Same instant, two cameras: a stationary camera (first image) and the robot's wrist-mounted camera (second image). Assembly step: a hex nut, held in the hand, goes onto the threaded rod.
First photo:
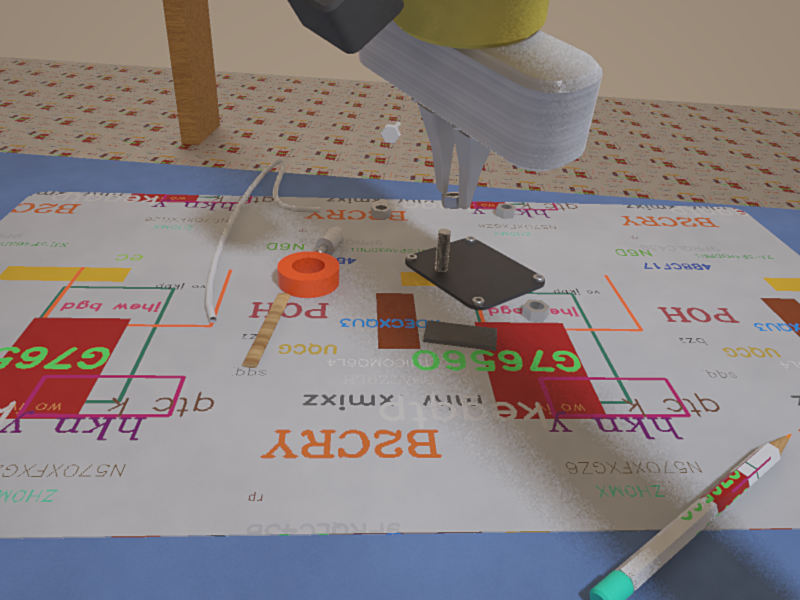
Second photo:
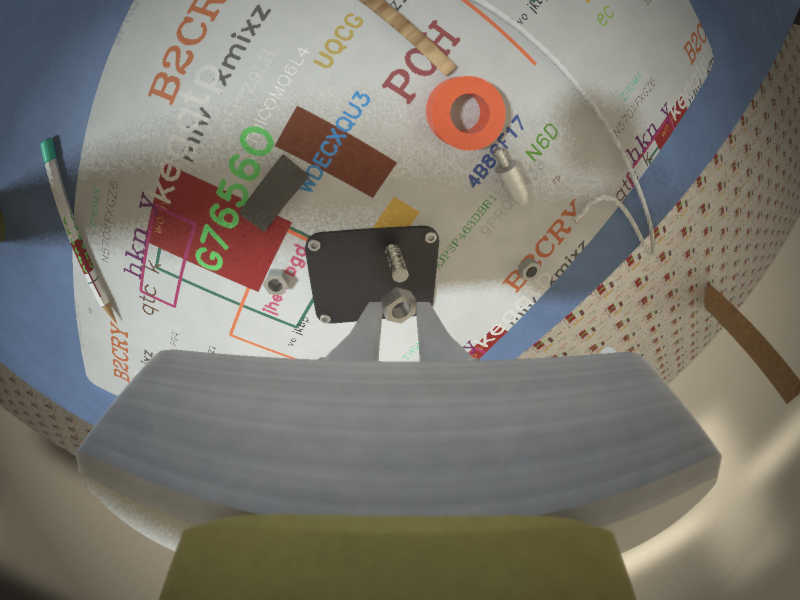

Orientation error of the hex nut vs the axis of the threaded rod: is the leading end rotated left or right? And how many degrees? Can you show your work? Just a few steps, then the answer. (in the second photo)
Leading end at [395, 300]
10 mm back along its center line: [404, 315]
If it were straight, that would be at [399, 315]
The difference has a component of 4.3 px right
At about 2.48 px/mm, that's 4.3 / 2.48 = 1.7 mm
Its rear end leans asin(1.7 / 10) = 10° that way, so its leading end points left
=> Left, 10 degrees
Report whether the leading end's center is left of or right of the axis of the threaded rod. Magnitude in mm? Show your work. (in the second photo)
Leading end at [395, 300], threaded rod at [400, 275]
Gap along the axis ≈ 17.7 mm
Pushed straight on, it lands at [390, 278]
Its miss has a component of 10.7 px left
Scale that way ≈ 2.12 px/mm
Offset = 10.7 / 2.12 = 5.0 mm
=> Left, 5.0 mm
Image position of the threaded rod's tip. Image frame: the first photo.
[444, 231]
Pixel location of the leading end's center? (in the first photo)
[453, 206]
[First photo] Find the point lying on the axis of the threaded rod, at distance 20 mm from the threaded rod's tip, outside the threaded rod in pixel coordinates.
[447, 199]
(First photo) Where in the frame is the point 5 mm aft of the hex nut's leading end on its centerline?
[453, 197]
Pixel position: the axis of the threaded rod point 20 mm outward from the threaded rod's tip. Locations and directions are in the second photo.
[408, 301]
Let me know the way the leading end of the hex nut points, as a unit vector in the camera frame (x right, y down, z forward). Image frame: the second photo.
[-0.35, -0.59, 0.73]
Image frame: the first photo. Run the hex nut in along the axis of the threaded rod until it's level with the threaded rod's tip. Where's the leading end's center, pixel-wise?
[451, 233]
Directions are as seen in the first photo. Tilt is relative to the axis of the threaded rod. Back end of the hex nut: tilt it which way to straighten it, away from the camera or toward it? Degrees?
Toward the camera, 9°
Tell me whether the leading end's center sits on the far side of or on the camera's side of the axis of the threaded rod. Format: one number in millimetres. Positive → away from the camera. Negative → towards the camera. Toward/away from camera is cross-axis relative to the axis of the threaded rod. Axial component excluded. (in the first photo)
-3.0
